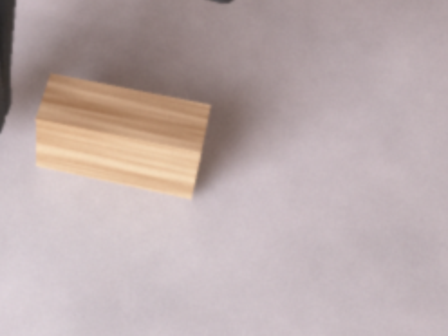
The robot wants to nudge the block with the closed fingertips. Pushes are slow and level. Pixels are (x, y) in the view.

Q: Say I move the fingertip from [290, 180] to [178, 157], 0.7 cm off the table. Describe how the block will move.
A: It slides along with almost no turn.
